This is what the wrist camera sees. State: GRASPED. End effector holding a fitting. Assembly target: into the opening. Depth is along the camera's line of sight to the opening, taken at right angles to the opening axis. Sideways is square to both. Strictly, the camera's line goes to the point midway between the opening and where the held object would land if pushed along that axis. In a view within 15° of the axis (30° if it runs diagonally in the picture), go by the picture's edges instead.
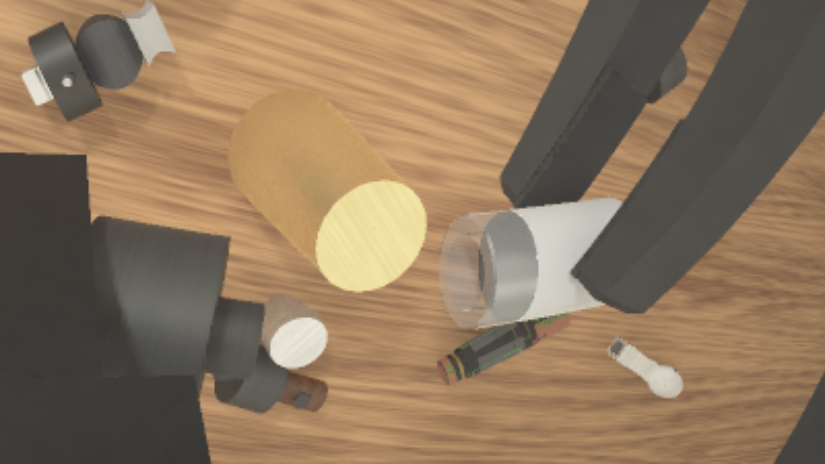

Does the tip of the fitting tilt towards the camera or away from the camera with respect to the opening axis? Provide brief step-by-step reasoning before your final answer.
If it were straight, the fitting would be seen about 75° from end-on
It's seen about 88° from end-on
Its back end leans 88 - 75 = 13° away from the camera, so its tip points towards the camera
Final answer: Towards

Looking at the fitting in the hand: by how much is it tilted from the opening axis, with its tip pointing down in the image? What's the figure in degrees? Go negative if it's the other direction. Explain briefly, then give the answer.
Tip at (258, 341)
20 mm back along its center line: (115, 317)
If it were straight, that would be at (110, 346)
The difference has a component of 28.8 px up in the image
At about 7.18 px/mm, that's 28.8 / 7.18 = 4.0 mm
Its back end leans asin(4.0 / 20) = 12° that way, so its tip points down in the image
Final answer: 12

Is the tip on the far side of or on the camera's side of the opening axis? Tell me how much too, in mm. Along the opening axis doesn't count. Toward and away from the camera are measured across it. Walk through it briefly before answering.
Tip at (258, 341), opening at (464, 272)
Gap along the axis ≈ 30.3 mm
Pushed straight in, it lands at (454, 322)
Its miss has a component of 12.0 px away from the camera
Scale that way ≈ 3.35 px/mm
Offset = 12.0 / 3.35 = 3.6 mm
Final answer: Far side, 3.6 mm

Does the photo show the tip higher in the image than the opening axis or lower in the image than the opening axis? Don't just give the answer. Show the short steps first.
Tip at (258, 341), opening at (464, 272)
Gap along the axis ≈ 30.3 mm
Pushed straight in, it lands at (454, 322)
Its miss has a component of 48.2 px down in the image
Scale that way ≈ 6.78 px/mm
Offset = 48.2 / 6.78 = 7.1 mm
Final answer: Lower
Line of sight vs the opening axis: 60 degrees
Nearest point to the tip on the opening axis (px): (264, 289)
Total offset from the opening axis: 8.0 mm
